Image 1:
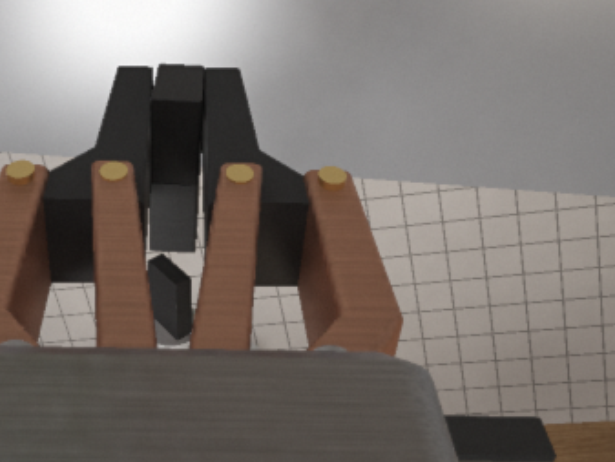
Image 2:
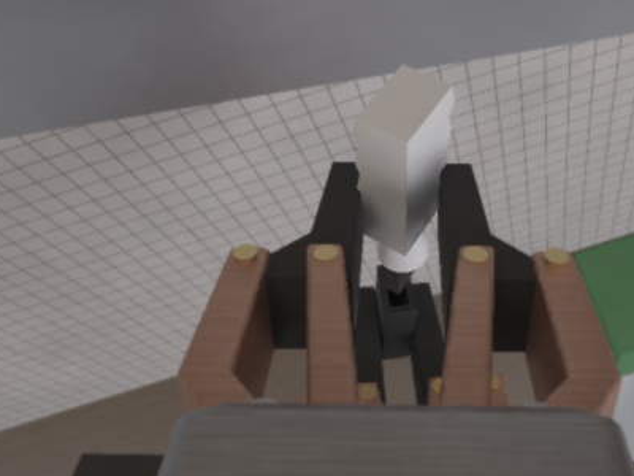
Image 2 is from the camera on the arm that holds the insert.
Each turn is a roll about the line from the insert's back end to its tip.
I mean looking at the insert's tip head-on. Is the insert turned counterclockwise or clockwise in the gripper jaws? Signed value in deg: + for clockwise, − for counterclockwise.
-31
